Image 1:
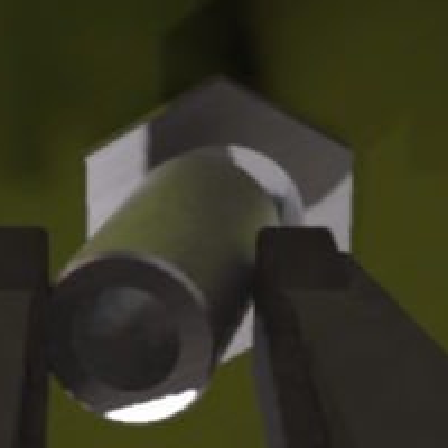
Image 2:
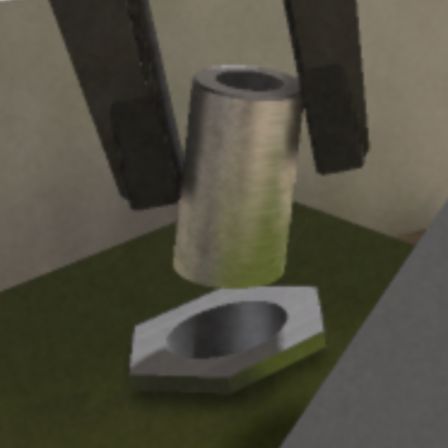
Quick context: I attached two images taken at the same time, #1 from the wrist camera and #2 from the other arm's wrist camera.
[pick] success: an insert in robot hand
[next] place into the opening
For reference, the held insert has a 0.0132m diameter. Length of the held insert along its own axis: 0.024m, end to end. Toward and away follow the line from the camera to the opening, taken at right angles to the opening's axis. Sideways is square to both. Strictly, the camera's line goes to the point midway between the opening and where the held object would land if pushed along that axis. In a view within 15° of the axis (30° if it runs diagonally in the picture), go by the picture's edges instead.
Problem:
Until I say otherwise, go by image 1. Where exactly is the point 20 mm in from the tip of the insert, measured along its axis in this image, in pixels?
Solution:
[140, 318]

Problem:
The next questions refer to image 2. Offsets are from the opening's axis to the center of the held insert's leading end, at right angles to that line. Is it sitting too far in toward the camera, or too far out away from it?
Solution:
Too far in toward the camera

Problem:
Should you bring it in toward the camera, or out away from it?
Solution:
Out away from it

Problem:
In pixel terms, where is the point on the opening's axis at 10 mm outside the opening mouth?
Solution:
[211, 257]

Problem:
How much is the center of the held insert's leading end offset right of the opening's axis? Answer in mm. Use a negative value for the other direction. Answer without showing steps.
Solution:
1.9

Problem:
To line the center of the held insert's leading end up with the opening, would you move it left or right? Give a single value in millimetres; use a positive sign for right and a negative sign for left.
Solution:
-1.9

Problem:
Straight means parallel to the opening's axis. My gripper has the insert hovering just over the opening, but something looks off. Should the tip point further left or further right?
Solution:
Further right.

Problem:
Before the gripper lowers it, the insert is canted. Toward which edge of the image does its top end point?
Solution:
Right

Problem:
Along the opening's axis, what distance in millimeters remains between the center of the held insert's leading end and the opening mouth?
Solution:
9.7 mm

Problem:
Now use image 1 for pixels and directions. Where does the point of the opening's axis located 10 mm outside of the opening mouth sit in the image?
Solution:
[227, 268]

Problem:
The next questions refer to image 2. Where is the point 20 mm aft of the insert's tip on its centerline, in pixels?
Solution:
[246, 113]

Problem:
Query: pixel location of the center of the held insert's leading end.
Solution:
[229, 266]

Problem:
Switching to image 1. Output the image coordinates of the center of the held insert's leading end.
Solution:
[202, 231]

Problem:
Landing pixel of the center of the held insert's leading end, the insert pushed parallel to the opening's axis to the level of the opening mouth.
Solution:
[195, 193]

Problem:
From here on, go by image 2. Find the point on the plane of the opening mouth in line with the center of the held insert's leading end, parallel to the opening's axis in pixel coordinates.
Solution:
[244, 335]

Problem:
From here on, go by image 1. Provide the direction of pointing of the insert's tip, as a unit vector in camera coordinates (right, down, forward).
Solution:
[0.28, -0.34, 0.90]

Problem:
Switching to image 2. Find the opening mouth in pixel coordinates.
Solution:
[227, 328]

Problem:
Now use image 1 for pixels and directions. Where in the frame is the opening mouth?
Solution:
[219, 226]

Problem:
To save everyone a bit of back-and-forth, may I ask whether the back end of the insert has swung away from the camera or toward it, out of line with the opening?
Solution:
Toward
